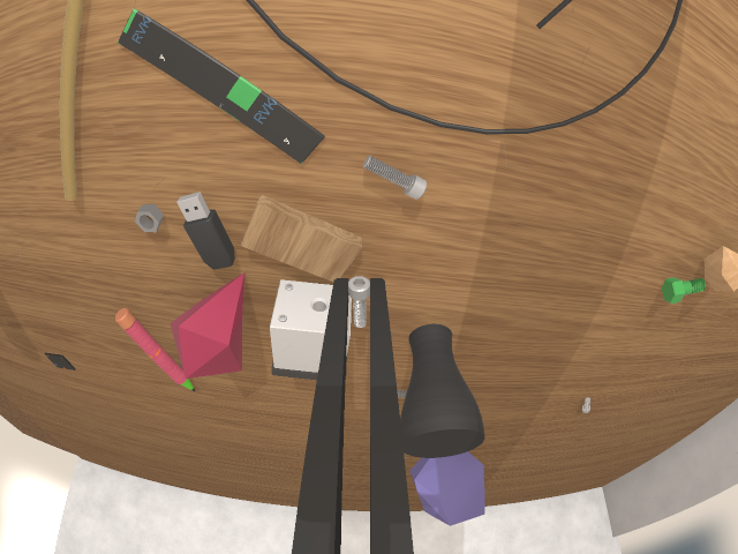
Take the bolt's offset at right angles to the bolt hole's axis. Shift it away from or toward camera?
Away
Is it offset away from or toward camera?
Toward
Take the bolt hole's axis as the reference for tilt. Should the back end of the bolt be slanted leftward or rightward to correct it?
It should be slanted rightward.
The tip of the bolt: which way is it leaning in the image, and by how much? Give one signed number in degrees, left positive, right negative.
-8°
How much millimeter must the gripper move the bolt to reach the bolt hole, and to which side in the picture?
20.6 mm to the left
